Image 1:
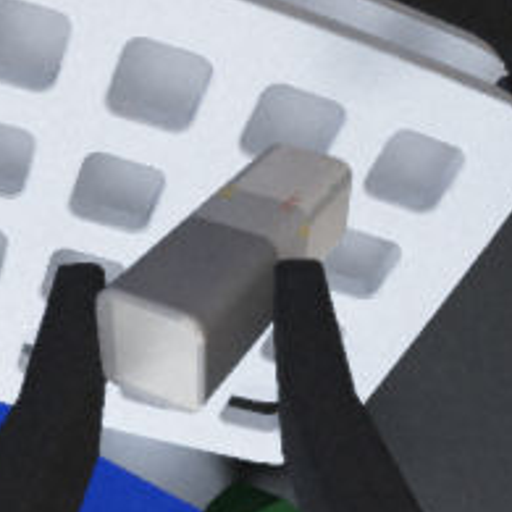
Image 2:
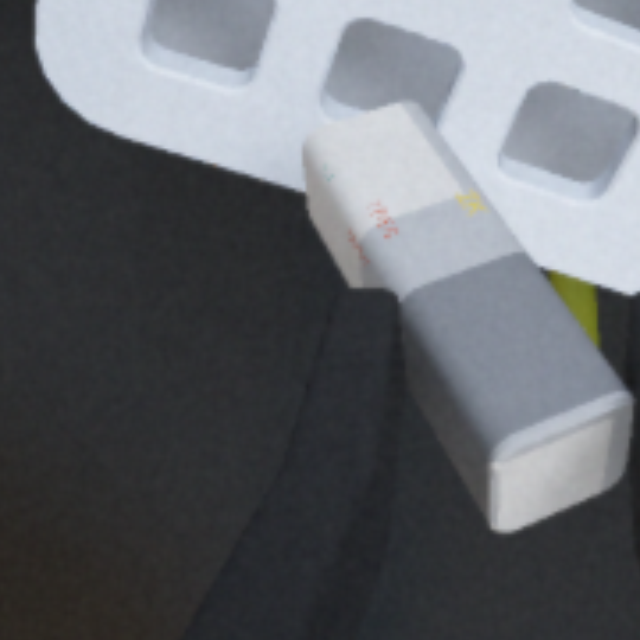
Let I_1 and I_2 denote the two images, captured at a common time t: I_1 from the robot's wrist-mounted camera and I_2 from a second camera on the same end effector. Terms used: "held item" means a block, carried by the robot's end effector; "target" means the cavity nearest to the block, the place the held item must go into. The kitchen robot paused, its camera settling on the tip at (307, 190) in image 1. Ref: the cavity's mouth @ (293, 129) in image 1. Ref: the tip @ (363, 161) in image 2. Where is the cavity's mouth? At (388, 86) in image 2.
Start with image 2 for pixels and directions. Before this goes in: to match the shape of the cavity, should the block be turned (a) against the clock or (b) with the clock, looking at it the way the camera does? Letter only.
b

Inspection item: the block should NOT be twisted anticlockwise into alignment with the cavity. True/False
True

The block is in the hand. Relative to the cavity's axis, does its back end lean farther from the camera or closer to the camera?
farther
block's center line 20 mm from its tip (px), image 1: (253, 245)
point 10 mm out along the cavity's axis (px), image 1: (296, 161)
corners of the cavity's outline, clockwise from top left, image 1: (269, 79), (353, 109), (315, 176), (234, 150)
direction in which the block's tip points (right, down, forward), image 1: [0.47, -0.52, 0.72]
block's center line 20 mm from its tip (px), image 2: (433, 268)
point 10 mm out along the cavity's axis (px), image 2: (381, 124)
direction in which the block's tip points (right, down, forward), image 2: [-0.49, -0.69, 0.53]
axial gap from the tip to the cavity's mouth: 19 mm
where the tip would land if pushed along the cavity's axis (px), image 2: (379, 86)
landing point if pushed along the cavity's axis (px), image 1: (300, 129)

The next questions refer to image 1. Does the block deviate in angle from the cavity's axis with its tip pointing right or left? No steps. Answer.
right

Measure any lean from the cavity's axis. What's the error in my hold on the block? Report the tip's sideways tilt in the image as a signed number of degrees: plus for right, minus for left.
26°
